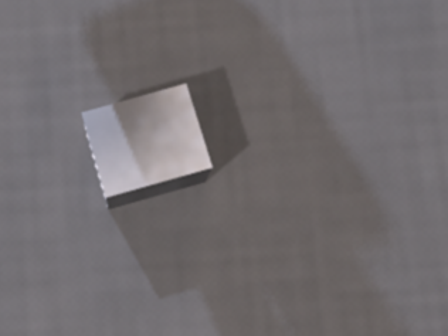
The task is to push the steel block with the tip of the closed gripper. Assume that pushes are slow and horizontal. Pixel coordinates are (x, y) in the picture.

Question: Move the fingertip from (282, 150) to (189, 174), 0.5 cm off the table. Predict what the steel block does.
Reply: It slides, and turns clockwise by about 15° (seen from above).
